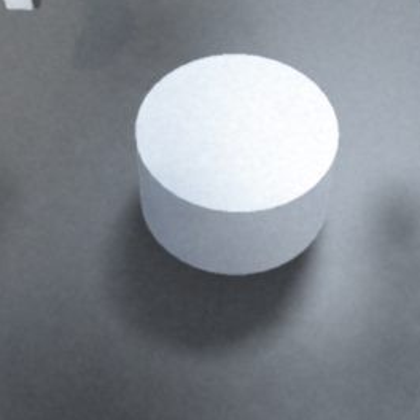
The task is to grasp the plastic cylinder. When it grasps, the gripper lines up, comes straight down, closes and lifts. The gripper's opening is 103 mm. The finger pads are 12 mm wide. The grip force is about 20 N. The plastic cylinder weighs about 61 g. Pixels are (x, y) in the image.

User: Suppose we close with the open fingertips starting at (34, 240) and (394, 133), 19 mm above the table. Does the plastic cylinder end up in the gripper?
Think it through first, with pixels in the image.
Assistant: Way in: clear.
The fingers overlap it by 11 mm from their tips.
Width at the pads: 53 mm
Once gripped, the pads press on it about 10° from head-on.
Weight: about 61 g
Center of mass: (235, 162), 9 mm horizontally from the middle of where it's gripped
The pads can hold that.
Answer: Yes
